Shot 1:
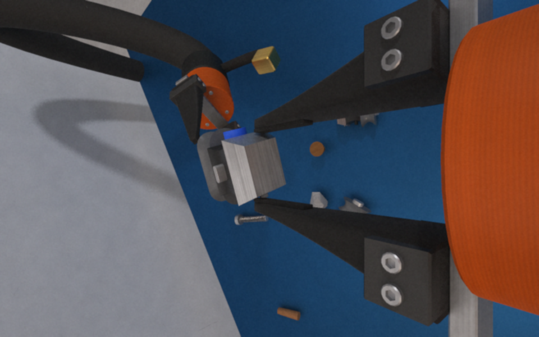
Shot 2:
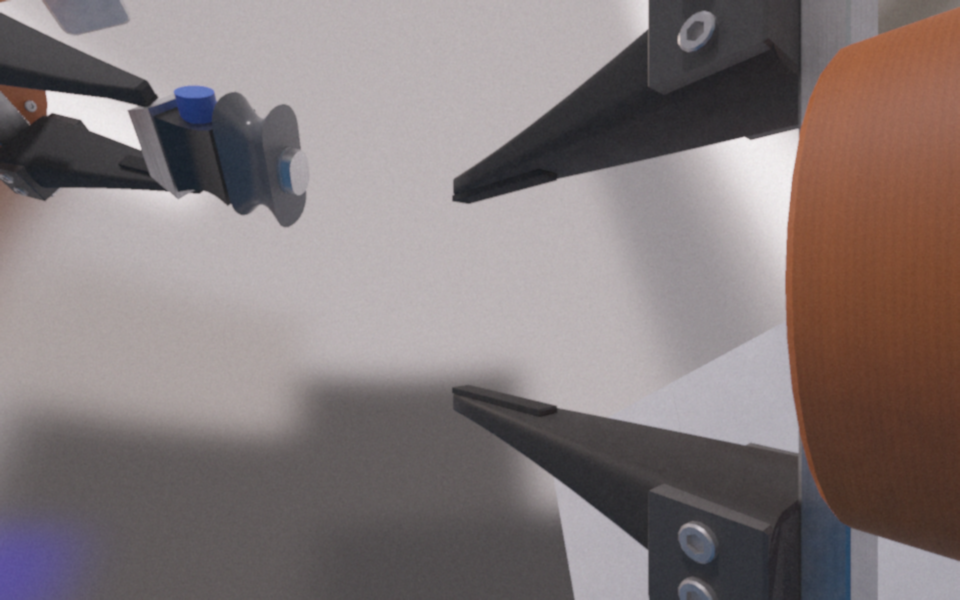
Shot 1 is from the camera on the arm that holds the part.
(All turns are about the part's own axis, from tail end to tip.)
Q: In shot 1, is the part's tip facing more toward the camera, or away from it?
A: Away
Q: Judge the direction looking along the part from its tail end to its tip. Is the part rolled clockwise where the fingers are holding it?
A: No
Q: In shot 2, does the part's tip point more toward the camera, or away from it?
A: Toward
